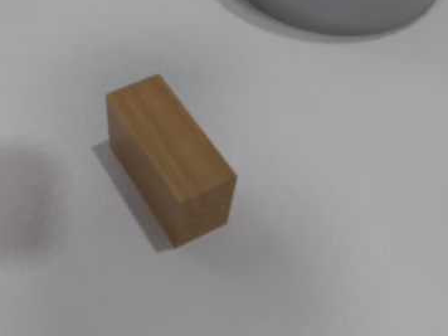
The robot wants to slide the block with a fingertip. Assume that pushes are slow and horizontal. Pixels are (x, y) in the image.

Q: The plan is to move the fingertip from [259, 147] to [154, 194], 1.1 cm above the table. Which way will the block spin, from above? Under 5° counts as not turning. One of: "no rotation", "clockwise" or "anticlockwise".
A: clockwise
